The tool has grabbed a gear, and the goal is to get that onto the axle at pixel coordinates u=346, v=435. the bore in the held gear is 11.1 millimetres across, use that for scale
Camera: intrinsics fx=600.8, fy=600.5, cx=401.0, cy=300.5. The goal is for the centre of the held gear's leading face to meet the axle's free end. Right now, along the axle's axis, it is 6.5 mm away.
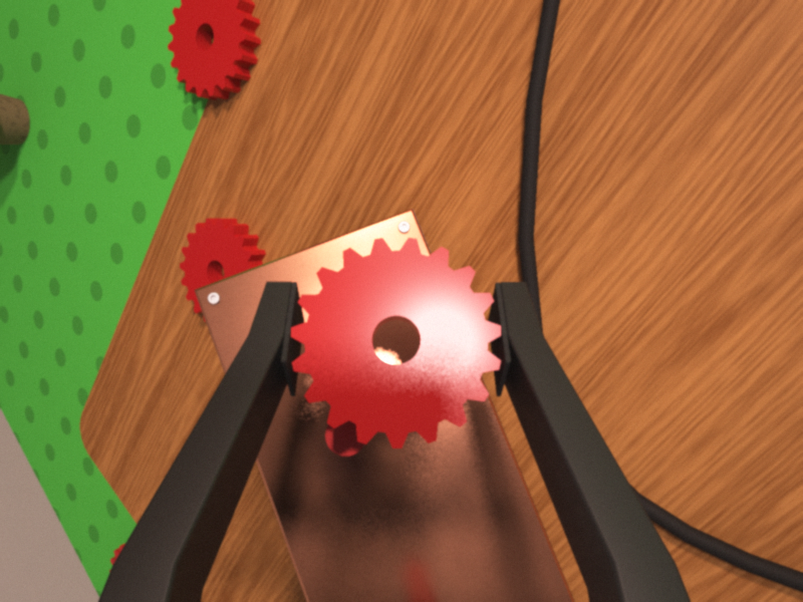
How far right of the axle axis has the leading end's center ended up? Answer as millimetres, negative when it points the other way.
+12.0
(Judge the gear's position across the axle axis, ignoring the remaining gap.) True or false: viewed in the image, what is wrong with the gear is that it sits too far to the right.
True
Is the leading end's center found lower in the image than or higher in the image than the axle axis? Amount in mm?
22.2 mm higher
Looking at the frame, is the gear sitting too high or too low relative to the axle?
Too high
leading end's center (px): [396, 342]
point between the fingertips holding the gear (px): [396, 301]
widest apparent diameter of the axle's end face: 42 px
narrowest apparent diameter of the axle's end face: 41 px
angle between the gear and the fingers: 60.2°
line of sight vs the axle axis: 4.9°
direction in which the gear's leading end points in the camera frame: [-0.01, 0.15, 0.99]
